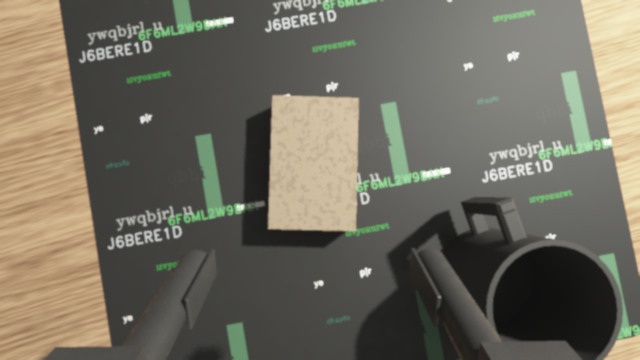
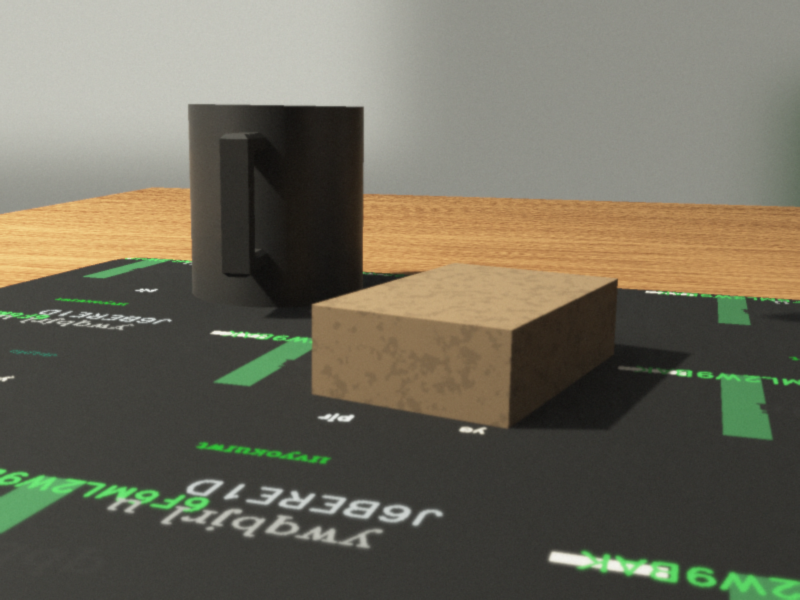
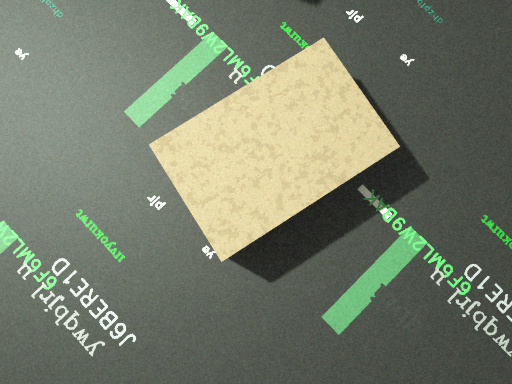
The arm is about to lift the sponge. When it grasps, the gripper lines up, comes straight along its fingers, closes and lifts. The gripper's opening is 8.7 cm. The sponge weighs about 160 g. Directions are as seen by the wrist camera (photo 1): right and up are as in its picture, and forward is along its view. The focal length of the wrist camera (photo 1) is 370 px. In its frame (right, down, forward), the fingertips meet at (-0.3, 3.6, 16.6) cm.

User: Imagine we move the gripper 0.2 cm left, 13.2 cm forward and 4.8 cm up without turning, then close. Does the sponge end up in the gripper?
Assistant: Yes.
